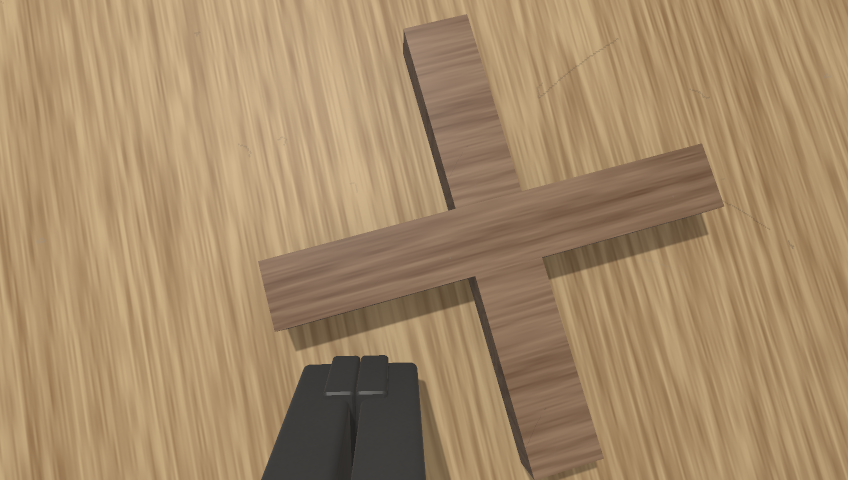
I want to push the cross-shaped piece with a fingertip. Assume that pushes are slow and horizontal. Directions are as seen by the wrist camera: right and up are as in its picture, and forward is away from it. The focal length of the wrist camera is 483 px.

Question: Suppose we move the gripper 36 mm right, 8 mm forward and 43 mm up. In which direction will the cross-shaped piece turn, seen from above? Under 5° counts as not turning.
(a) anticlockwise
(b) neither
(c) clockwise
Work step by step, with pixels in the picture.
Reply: The push goes from (361, 397) to (497, 233).
In the picture, it goes mostly up.
The center of mass is at (493, 236).
The push's line passes through the center of mass.
Pushing up, through the center of mass, slides it with almost no turn.
Answer: b

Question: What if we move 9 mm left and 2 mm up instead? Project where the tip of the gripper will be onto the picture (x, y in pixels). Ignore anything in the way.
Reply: (326, 390)
